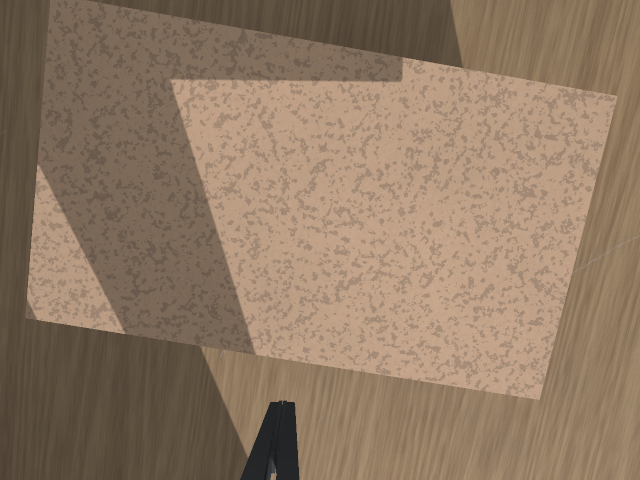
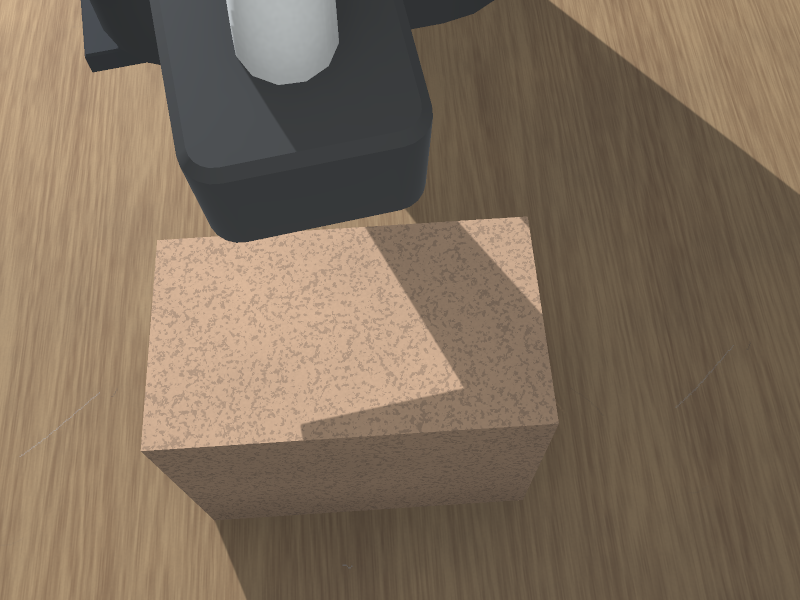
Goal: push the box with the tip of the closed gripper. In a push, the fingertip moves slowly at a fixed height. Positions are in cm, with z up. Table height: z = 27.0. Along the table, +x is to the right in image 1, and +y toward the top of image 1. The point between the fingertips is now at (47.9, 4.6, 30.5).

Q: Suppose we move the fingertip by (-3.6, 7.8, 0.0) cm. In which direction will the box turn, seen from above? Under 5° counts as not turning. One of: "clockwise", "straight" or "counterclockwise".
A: clockwise
